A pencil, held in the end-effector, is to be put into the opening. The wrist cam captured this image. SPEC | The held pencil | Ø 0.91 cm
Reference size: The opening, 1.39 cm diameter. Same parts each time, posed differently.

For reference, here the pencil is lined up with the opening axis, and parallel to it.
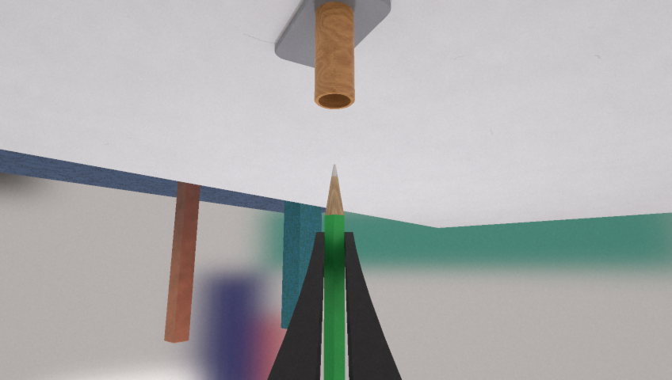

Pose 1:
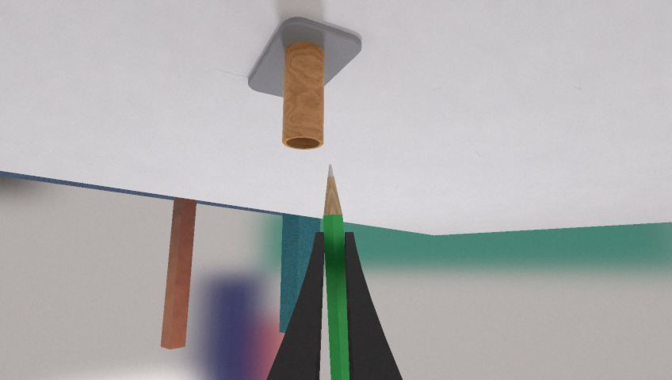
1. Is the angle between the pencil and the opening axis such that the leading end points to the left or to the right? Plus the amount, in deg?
3 degrees left

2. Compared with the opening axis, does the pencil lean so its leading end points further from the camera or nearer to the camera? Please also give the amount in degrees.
0 degrees

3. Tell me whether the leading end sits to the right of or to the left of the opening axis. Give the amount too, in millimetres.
11.4 mm right
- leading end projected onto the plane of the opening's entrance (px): (330, 143)

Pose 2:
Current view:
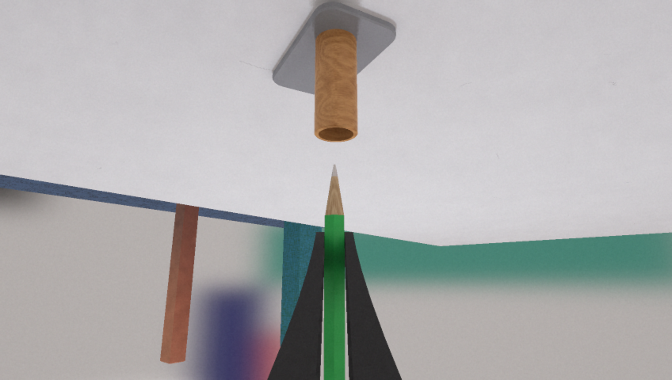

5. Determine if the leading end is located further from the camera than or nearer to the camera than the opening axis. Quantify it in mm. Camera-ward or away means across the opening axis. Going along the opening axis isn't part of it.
8.6 mm further

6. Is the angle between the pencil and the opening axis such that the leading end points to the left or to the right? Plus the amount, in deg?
0 degrees

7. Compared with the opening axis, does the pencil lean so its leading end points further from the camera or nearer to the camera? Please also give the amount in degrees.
2 degrees nearer

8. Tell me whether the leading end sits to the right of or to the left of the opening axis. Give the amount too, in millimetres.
0.6 mm left
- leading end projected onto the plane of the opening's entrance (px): (334, 142)

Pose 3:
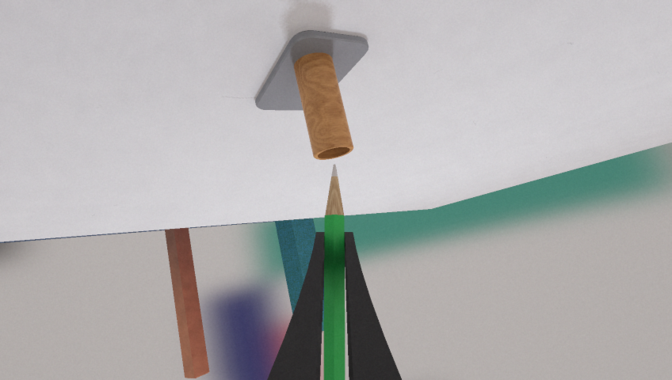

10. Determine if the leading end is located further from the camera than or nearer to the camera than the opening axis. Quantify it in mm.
1.6 mm nearer

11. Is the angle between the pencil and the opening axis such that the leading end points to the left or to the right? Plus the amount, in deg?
12 degrees right

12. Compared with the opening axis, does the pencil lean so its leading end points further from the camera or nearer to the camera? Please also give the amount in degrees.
2 degrees further

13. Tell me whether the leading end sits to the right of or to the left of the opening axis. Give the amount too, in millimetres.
0.7 mm left
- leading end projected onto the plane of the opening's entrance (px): (331, 152)

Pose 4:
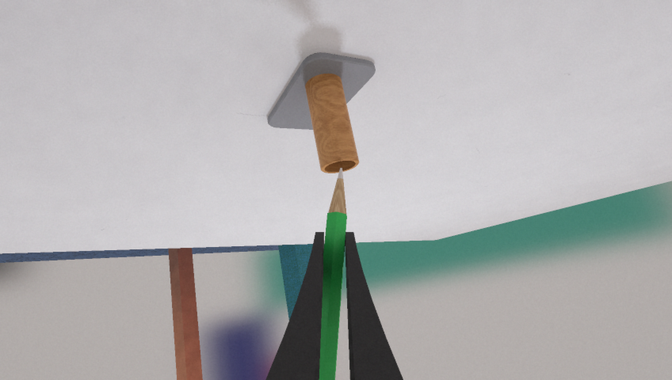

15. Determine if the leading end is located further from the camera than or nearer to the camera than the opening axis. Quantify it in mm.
4.0 mm nearer

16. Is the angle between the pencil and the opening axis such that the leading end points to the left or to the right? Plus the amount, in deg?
15 degrees right

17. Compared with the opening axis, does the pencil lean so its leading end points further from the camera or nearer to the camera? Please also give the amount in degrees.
9 degrees further

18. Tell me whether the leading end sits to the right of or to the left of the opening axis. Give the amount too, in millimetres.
0.3 mm right
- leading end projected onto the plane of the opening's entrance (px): (340, 163)

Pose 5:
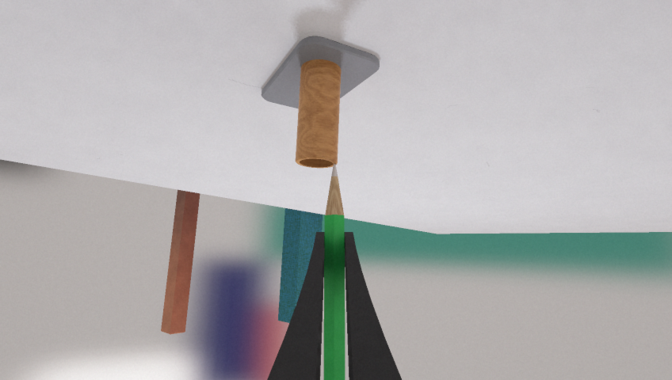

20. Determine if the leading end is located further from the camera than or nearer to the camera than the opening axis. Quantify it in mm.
0.3 mm nearer

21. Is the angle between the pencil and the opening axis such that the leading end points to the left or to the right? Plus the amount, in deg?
2 degrees left

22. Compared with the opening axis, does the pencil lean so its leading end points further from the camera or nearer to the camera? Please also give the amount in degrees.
1 degree further

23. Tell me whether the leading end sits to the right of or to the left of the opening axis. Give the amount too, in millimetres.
7.6 mm right
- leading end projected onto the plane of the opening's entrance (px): (334, 163)

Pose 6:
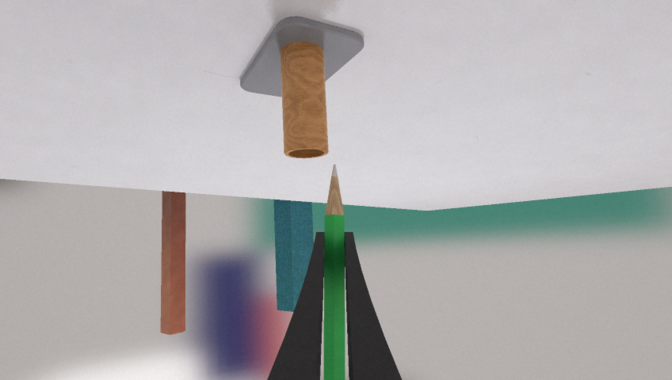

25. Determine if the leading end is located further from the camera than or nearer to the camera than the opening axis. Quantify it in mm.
8.6 mm further

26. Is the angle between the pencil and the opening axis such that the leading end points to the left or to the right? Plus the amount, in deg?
3 degrees right

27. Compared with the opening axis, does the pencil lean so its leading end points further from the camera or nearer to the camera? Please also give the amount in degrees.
4 degrees further

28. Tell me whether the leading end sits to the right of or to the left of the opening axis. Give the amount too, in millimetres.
11.1 mm right
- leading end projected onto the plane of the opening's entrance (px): (334, 157)

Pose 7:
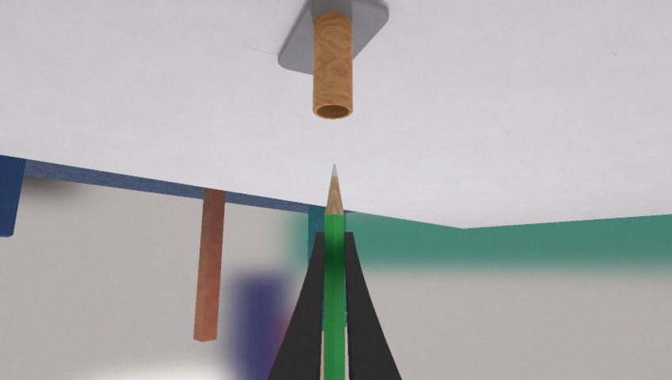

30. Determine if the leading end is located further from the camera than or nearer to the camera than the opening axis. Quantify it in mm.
1.3 mm nearer

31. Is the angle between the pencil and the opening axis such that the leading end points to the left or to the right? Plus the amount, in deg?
0 degrees

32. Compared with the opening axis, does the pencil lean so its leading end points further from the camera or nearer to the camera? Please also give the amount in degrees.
0 degrees

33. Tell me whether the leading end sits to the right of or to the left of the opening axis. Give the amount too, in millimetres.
0.7 mm right
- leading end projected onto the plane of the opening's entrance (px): (334, 110)
